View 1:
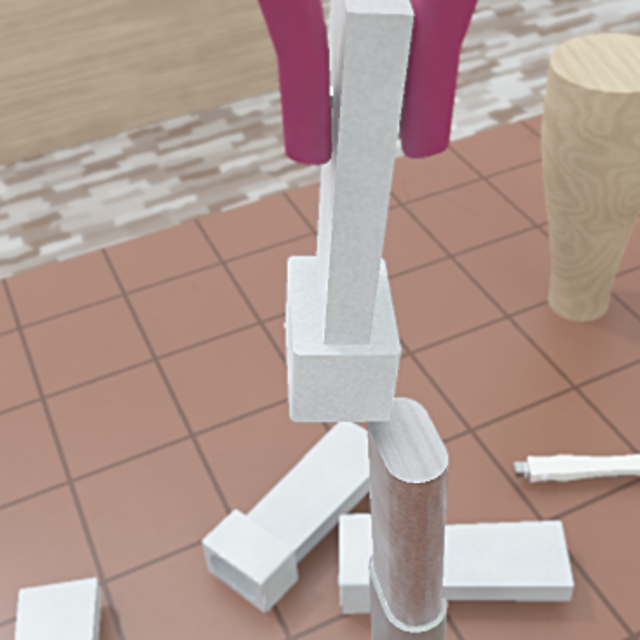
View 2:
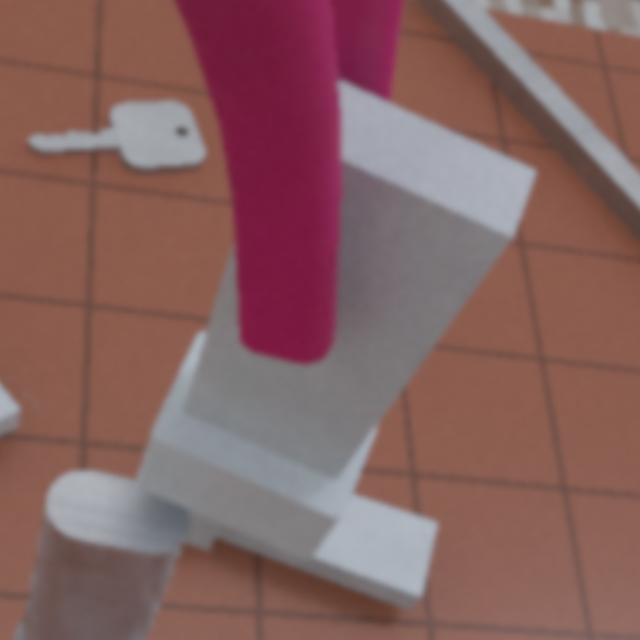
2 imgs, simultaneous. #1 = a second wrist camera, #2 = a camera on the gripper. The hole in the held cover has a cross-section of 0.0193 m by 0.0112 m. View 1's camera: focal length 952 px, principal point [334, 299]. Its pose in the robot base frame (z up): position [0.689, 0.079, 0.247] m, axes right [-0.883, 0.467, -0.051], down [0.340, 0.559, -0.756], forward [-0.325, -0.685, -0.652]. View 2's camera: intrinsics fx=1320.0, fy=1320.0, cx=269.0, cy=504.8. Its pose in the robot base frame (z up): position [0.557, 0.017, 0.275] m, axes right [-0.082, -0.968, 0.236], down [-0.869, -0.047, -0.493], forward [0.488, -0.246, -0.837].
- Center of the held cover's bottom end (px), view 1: [335, 369]
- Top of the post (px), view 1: [406, 438]
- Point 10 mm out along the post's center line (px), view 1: [406, 393]
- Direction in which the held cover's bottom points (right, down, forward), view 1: [-0.07, 0.78, 0.63]
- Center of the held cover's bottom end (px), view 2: [244, 472]
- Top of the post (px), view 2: [119, 511]
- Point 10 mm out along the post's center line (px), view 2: [131, 470]
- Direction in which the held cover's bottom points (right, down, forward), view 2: [-0.22, 0.39, 0.90]
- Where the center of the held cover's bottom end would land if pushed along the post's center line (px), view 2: [238, 488]
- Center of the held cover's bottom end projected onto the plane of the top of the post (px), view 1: [336, 386]

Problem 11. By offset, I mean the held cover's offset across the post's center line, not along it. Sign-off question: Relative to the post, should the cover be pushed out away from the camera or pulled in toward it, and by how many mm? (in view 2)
In toward the camera, 9.2 mm

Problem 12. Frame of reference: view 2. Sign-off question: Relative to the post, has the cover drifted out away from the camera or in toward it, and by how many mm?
Out away from the camera, 9.2 mm

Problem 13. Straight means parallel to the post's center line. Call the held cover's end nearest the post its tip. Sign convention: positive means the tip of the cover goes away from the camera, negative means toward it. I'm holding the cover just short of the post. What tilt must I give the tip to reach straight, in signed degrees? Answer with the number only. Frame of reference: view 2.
-7

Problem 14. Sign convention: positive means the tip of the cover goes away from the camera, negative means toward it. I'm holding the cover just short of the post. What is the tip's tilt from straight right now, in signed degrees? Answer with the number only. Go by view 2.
7

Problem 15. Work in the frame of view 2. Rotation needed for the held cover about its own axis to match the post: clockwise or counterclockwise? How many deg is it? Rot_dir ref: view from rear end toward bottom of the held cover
Counterclockwise, 13°

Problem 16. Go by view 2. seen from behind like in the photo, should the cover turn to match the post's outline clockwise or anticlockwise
anticlockwise
